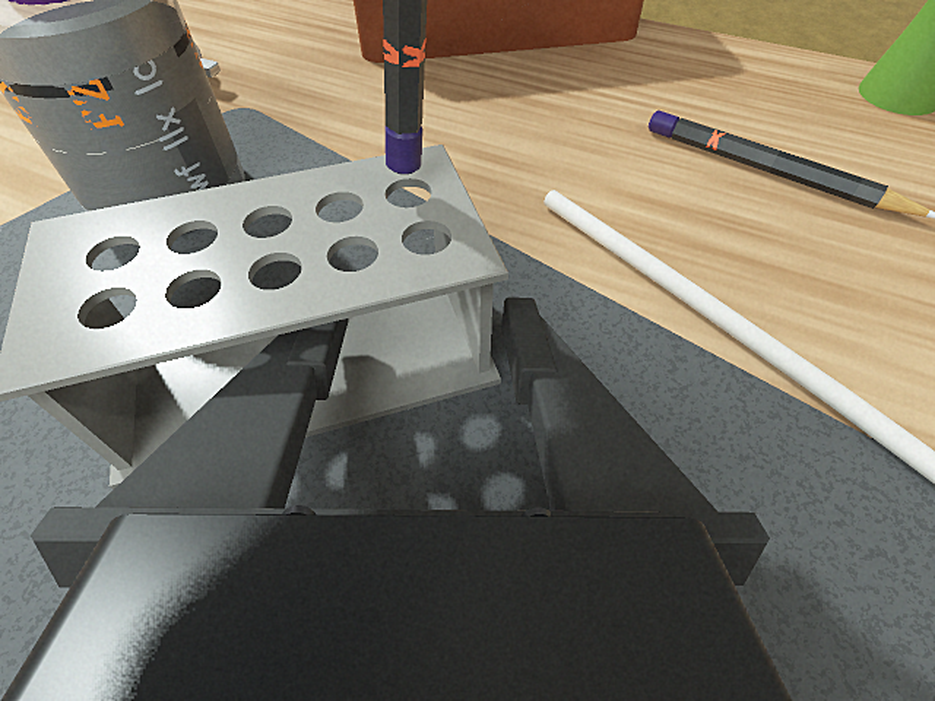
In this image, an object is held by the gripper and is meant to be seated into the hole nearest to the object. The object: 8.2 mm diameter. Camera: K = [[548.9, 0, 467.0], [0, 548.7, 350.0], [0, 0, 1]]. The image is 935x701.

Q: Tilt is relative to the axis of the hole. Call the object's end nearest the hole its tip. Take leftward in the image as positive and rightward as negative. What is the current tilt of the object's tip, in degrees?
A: 6°

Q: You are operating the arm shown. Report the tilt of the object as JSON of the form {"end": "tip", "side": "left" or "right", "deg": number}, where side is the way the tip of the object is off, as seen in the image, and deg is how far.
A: {"end": "tip", "side": "left", "deg": 6}

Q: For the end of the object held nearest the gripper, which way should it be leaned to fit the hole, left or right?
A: left
